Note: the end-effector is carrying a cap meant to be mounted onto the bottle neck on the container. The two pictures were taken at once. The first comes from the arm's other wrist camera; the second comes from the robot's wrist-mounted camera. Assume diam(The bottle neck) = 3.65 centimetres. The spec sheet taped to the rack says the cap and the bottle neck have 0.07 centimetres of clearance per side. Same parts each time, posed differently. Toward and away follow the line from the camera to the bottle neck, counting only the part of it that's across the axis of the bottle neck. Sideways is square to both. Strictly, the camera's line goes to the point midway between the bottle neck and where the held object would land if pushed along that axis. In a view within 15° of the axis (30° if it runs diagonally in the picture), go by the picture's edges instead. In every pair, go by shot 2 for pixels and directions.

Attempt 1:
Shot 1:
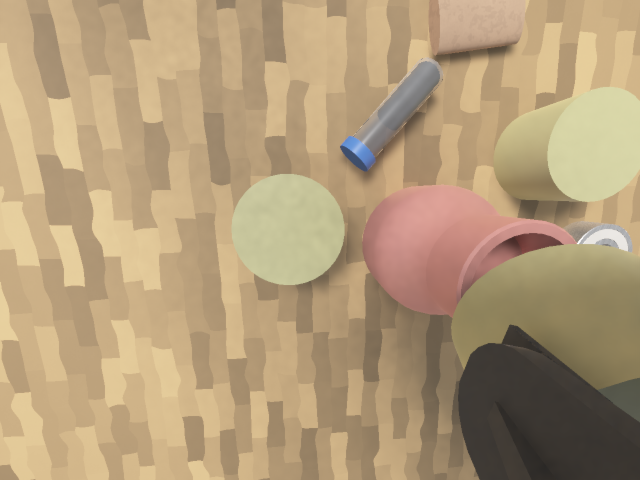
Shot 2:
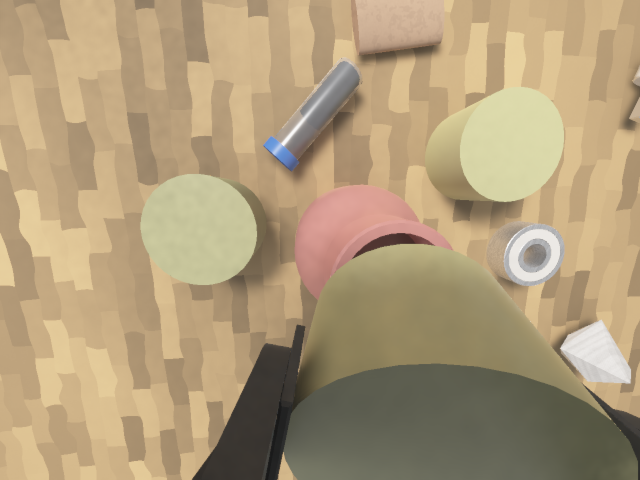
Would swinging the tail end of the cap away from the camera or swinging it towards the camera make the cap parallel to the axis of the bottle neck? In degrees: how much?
Towards, 2°
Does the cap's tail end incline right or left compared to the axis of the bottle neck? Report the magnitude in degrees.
Left, 20°
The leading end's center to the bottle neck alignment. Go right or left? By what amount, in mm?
Right, 4.5 mm
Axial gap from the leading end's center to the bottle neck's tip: 9.0 mm

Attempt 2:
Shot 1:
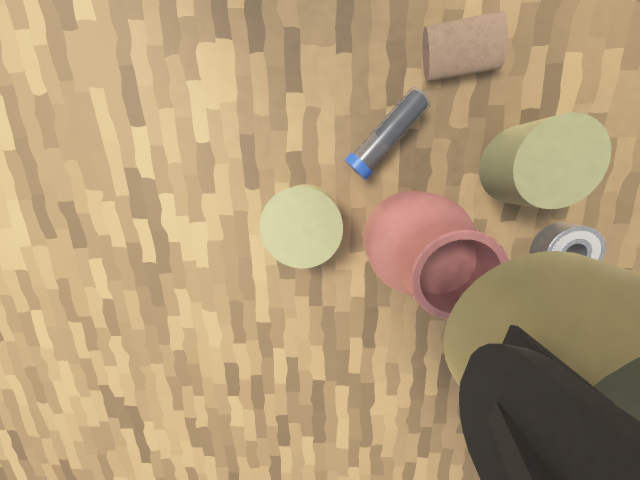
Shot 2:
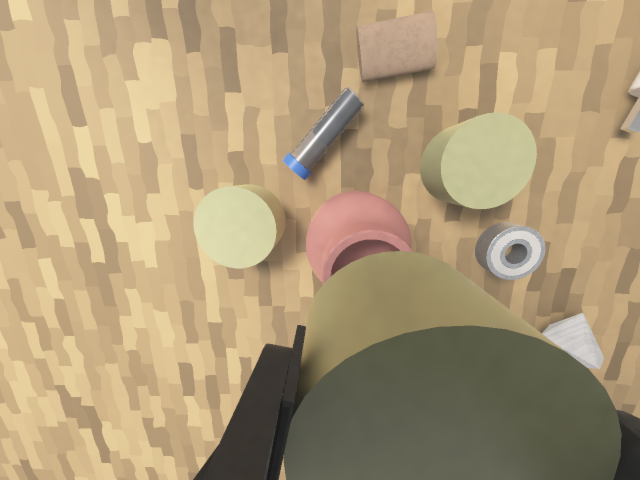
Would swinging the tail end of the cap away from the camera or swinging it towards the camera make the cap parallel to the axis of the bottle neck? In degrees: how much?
0°
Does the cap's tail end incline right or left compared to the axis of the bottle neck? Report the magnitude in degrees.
0°
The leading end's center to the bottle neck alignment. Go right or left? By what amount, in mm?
0.0 mm
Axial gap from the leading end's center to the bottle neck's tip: 35.3 mm

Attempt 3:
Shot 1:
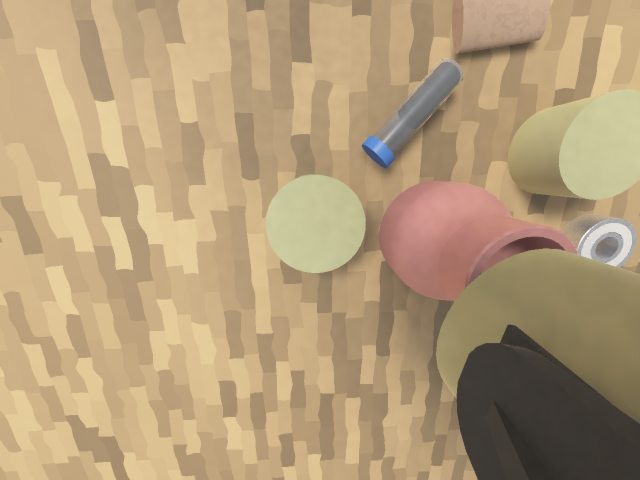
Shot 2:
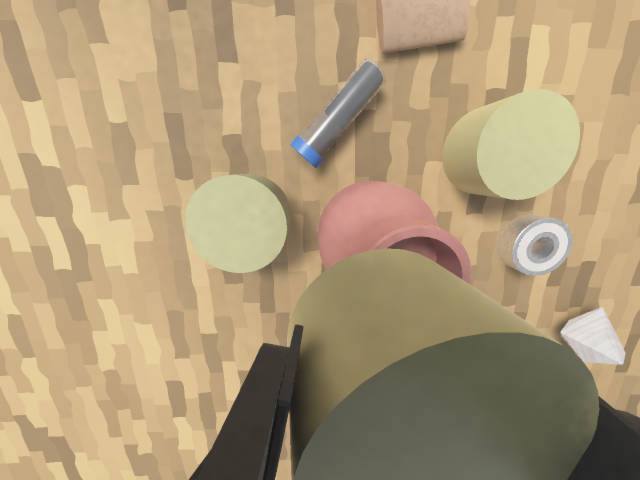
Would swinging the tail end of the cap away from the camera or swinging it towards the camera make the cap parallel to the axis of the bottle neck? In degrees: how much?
Towards, 5°
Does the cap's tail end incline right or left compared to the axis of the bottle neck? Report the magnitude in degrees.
Right, 4°
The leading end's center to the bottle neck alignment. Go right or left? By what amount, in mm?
Right, 15.9 mm
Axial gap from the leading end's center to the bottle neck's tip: 19.4 mm

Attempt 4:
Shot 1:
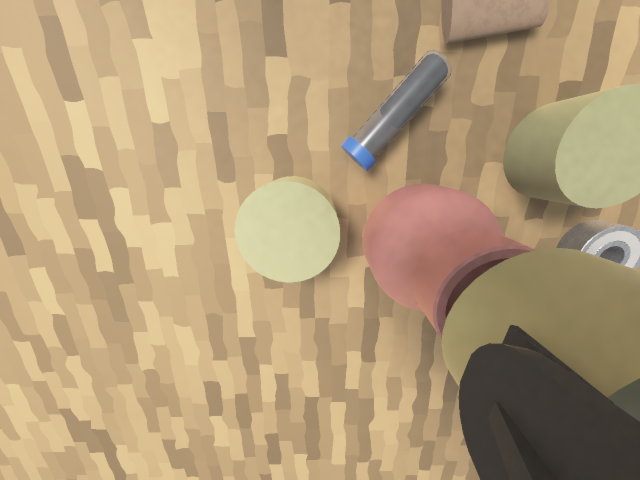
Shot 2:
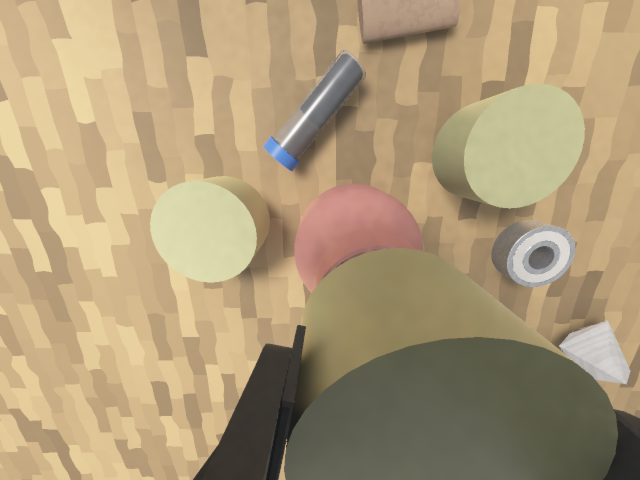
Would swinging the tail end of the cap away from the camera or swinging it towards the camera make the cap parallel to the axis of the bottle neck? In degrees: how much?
0°
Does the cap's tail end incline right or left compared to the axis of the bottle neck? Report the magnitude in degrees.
0°
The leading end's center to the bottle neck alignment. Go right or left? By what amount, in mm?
Left, 0.2 mm
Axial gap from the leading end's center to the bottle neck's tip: 11.3 mm
